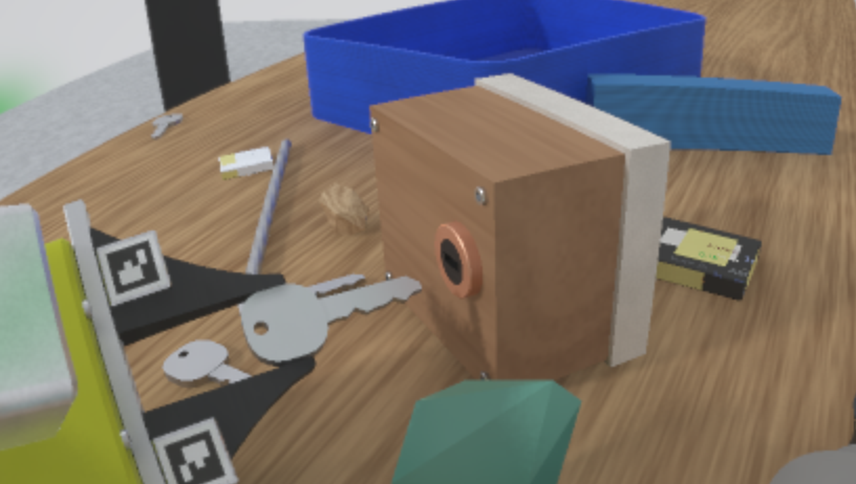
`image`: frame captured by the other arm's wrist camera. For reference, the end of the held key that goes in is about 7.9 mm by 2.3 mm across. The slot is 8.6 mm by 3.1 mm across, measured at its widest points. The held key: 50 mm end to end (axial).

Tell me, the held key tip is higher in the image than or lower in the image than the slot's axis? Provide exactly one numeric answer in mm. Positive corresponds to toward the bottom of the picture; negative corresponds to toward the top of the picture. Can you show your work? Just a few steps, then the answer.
Tip at (419, 287), slot at (451, 262)
Gap along the axis ≈ 11.5 mm
Pushed straight in, it lands at (455, 276)
Its miss has a component of 14.8 px toward the bottom of the picture
Scale that way ≈ 3.5 px/mm
Offset = 14.8 / 3.5 = 4.2 mm
Final answer: +4.2
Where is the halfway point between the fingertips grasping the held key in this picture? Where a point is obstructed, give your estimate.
(298, 321)
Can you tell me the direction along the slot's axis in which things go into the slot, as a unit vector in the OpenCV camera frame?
[0.87, -0.33, 0.38]
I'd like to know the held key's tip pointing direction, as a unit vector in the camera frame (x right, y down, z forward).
[0.87, -0.29, 0.40]
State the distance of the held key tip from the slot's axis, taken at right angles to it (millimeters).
4.2 mm
